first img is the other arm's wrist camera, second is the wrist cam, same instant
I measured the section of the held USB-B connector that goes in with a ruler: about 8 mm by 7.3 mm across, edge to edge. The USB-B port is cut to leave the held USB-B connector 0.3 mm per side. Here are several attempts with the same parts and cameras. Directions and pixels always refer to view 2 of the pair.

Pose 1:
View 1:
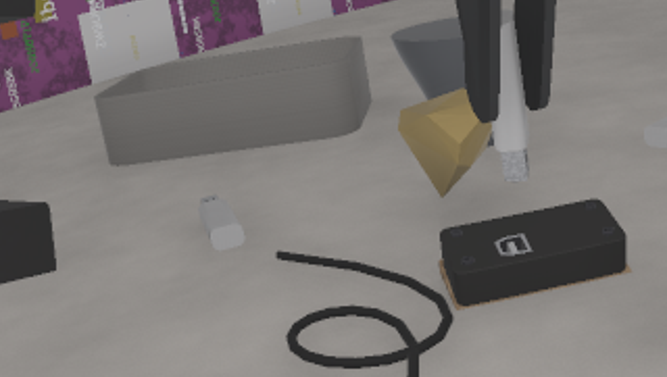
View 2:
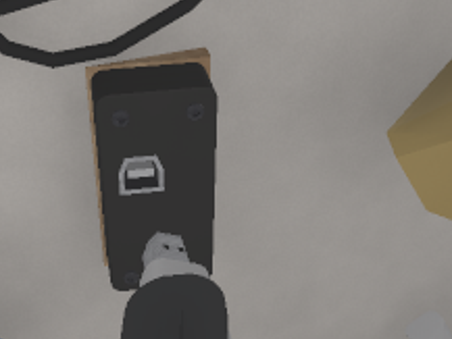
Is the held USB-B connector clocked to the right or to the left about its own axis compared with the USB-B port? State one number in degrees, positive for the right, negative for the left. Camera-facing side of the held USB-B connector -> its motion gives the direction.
20
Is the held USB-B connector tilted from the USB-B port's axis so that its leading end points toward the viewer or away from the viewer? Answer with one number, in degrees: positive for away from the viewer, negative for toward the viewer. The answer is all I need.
3
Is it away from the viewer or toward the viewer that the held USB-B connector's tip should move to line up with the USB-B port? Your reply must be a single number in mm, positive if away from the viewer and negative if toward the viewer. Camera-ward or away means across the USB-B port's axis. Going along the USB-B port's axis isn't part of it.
-4
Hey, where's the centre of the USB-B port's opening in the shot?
(141, 175)
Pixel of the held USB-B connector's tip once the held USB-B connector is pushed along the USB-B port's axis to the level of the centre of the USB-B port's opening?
(148, 186)

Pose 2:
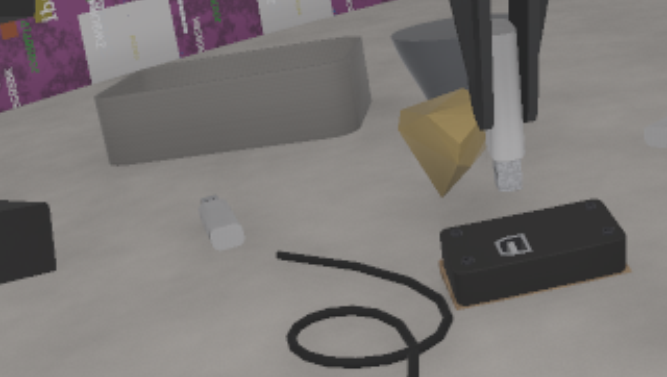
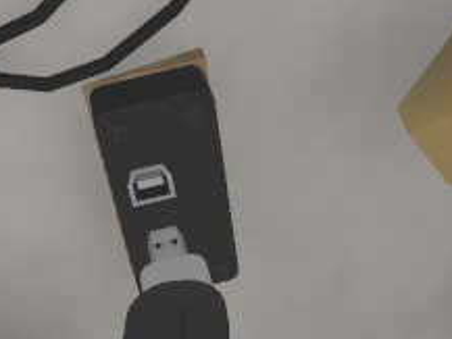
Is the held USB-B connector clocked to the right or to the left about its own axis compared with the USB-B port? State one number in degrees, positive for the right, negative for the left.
0
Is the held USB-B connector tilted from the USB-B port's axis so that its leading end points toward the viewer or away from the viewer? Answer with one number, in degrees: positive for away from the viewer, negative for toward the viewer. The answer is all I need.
0
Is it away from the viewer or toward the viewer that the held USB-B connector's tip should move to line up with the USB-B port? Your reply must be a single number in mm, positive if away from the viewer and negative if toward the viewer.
0
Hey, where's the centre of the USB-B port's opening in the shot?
(150, 184)
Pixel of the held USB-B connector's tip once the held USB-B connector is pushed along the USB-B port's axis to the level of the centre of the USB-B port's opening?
(150, 184)
